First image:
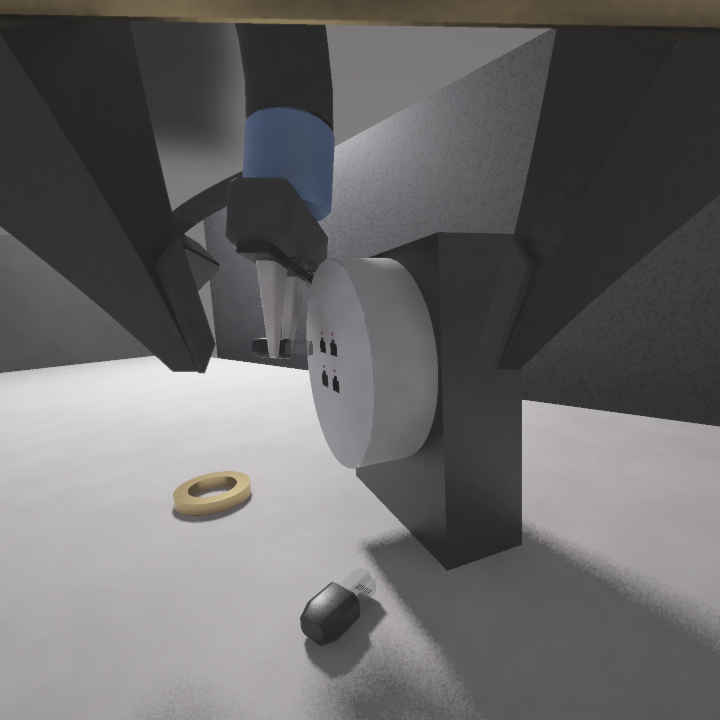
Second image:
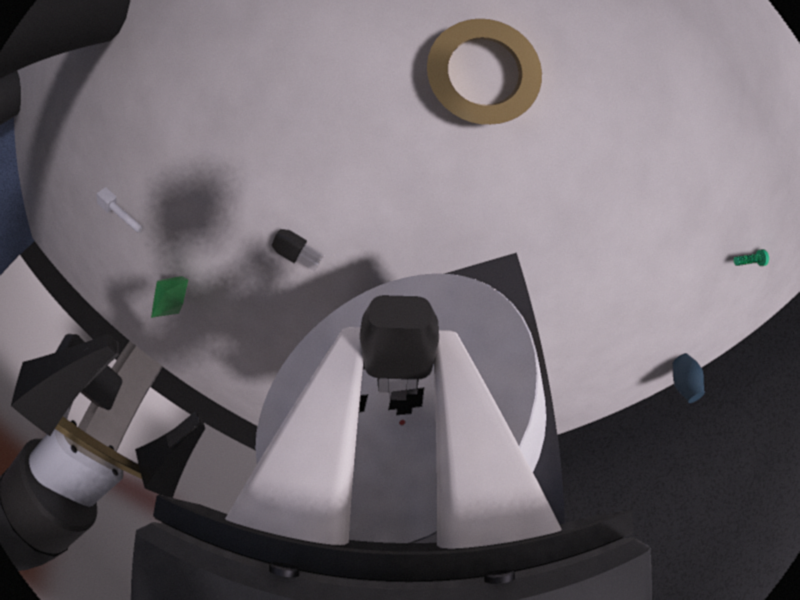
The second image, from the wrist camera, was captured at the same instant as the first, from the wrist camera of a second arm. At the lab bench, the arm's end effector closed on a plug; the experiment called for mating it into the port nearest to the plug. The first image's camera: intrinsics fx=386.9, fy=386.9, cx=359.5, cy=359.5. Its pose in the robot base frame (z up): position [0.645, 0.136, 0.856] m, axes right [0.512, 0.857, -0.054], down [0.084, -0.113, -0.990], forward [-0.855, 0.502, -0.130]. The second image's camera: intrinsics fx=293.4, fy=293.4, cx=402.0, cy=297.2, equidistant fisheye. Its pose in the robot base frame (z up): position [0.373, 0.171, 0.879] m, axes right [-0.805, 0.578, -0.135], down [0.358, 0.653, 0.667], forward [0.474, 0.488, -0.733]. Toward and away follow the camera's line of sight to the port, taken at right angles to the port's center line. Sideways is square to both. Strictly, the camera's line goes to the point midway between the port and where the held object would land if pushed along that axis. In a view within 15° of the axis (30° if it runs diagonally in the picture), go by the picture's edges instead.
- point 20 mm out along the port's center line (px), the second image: (374, 365)
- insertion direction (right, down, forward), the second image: [0.44, 0.70, 0.56]
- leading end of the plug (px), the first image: (310, 349)
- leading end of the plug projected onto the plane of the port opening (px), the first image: (322, 348)
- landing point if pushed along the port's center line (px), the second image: (408, 395)
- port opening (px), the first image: (322, 346)
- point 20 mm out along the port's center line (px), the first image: (291, 349)
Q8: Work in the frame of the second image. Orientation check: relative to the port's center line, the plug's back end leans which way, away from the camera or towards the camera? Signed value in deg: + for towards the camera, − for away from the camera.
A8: 24
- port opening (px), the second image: (406, 398)
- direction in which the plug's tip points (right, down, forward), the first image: [0.99, 0.05, -0.12]
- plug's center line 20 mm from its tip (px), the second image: (399, 349)
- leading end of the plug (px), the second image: (397, 383)
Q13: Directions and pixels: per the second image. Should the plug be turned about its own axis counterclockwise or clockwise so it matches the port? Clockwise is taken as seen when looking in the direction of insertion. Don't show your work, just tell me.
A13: clockwise
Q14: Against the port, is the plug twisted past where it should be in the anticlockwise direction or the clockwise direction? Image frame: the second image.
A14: anticlockwise
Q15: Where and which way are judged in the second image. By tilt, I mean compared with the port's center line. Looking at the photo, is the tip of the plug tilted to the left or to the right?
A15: To the left.
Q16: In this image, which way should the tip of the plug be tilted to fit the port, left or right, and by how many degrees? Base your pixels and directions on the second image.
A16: Right, 17 degrees
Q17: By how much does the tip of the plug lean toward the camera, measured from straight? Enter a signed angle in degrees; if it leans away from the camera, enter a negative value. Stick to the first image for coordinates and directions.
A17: 28°
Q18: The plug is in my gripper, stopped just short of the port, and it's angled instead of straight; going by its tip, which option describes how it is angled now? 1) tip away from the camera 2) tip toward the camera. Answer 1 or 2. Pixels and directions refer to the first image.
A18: 2
